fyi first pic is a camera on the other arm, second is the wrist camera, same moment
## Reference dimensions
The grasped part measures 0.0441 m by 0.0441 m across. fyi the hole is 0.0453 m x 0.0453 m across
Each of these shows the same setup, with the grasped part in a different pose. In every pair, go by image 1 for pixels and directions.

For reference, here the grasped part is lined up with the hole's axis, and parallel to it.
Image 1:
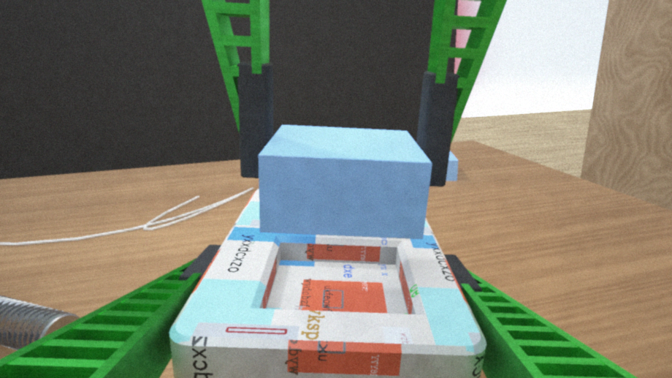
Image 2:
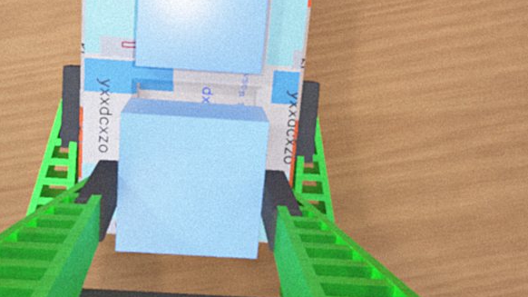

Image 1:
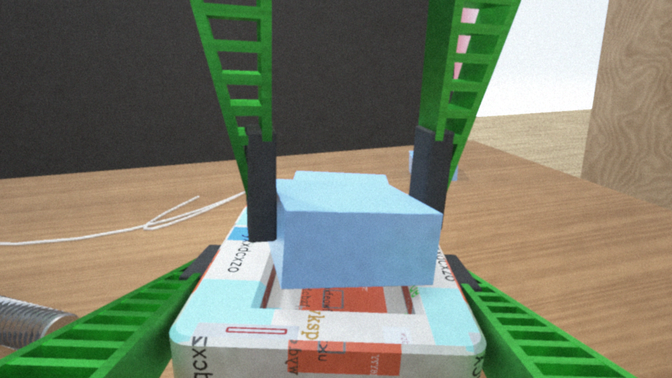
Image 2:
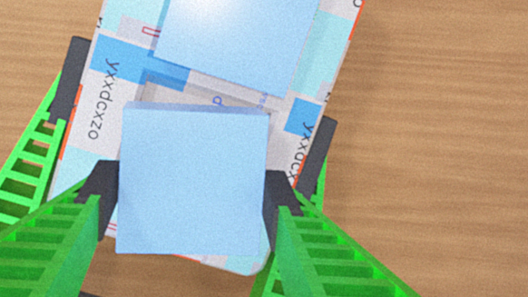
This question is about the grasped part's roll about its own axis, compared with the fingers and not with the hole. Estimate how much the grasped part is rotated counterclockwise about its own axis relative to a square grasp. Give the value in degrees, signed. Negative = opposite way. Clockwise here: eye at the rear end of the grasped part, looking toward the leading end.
0

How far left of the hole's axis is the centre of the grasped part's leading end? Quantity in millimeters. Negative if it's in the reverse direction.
-0.6

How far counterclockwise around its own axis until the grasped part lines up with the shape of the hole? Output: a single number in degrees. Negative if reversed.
-14

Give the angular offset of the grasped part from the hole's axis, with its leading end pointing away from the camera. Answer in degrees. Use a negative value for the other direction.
-7

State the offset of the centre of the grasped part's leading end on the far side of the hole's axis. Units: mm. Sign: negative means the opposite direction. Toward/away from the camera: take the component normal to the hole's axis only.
-2.8
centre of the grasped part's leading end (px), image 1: x=340, y=258

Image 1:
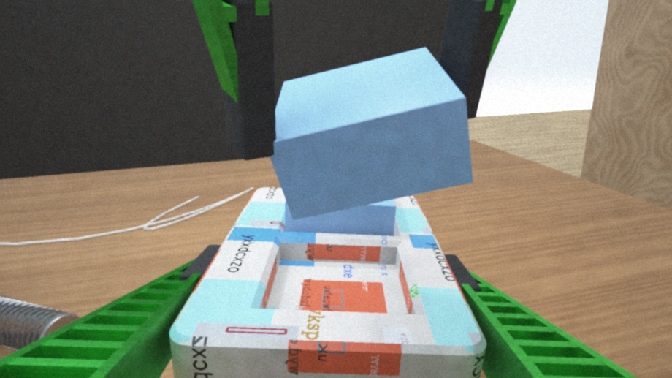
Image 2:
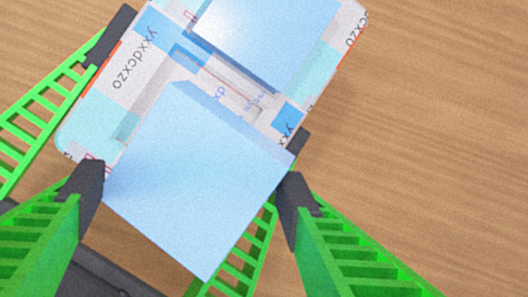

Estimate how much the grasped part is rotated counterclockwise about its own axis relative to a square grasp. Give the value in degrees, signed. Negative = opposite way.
-30

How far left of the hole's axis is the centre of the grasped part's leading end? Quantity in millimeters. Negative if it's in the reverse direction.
-8.6

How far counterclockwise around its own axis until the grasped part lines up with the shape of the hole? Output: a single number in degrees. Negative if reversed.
0

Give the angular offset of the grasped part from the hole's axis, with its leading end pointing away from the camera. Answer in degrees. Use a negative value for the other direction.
14

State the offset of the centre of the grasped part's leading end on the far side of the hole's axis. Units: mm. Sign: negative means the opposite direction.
-8.7
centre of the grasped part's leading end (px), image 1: x=373, y=160

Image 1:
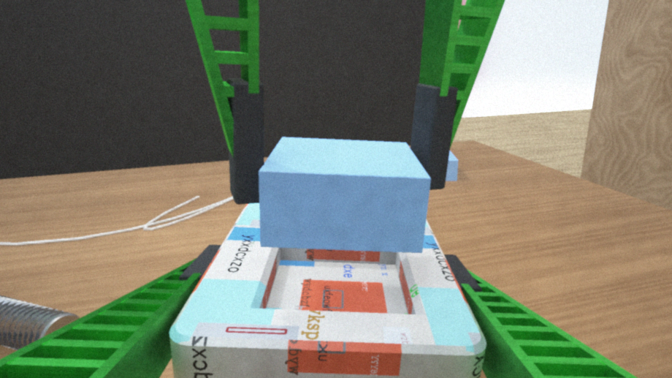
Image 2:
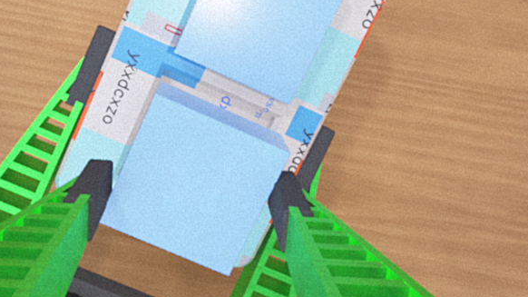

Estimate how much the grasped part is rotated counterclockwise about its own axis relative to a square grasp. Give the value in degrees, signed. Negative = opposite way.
-21

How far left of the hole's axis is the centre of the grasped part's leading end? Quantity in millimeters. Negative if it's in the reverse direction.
-0.2

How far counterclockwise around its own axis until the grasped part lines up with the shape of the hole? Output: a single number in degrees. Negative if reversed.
0

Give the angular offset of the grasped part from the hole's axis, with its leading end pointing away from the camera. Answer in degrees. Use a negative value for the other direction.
0

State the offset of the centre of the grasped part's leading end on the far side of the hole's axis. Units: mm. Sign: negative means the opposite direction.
-0.4
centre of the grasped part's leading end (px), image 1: x=341, y=219

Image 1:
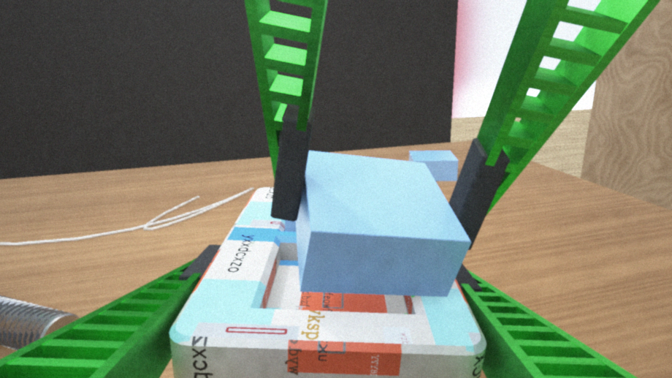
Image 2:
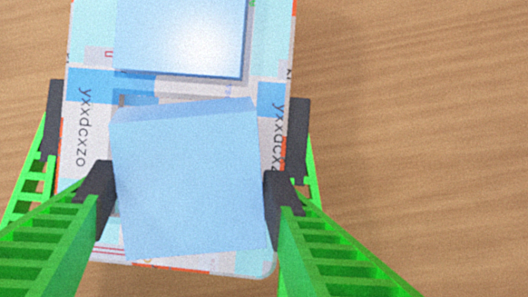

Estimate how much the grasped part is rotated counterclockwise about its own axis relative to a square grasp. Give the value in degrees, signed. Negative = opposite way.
9

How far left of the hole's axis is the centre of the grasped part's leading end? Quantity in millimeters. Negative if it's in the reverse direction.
-7.7

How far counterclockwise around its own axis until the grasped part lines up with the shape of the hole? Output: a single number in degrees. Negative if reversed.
-9

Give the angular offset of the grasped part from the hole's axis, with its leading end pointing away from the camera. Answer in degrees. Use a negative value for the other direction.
13

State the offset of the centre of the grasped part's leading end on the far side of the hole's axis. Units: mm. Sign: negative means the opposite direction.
0.7
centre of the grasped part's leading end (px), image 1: x=363, y=245

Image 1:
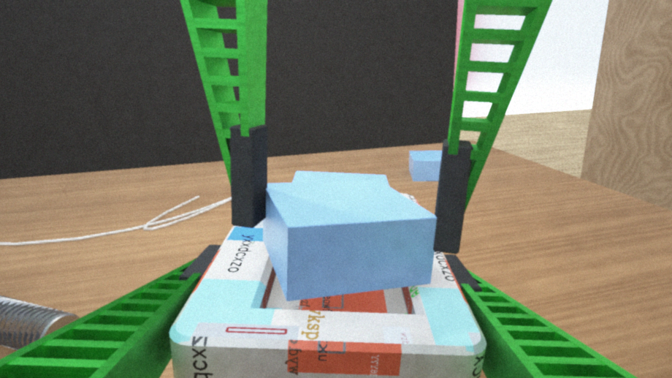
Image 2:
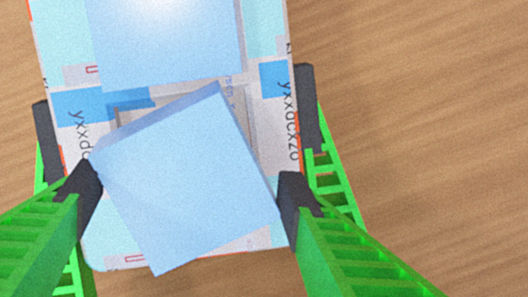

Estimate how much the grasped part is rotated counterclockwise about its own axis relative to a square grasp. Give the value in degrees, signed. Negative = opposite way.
30

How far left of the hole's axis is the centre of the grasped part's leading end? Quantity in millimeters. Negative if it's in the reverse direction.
0.0

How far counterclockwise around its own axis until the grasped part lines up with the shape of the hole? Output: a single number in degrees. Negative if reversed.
-18

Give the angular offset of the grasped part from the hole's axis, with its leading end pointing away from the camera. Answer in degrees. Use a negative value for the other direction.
-3

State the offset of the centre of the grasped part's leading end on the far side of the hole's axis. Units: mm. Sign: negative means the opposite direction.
0.1
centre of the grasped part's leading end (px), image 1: x=339, y=260
